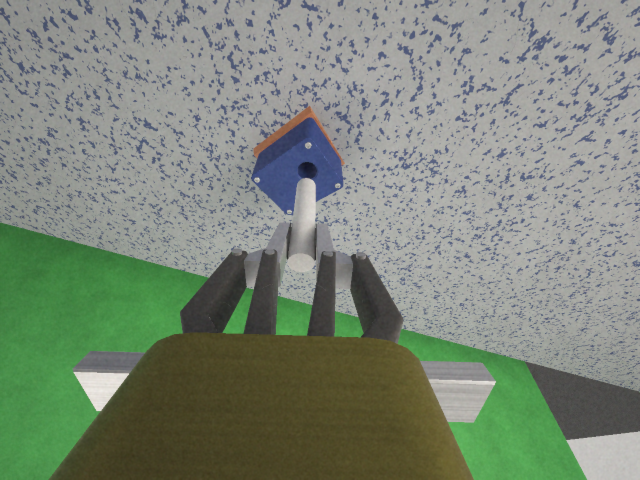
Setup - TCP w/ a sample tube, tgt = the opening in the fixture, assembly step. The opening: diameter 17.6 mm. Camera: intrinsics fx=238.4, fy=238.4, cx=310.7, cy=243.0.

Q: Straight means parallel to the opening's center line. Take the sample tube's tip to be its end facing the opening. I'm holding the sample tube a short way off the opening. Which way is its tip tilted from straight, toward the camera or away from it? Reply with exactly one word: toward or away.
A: away
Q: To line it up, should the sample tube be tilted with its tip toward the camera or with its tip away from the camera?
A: Tilt it 6° with its tip toward the camera.
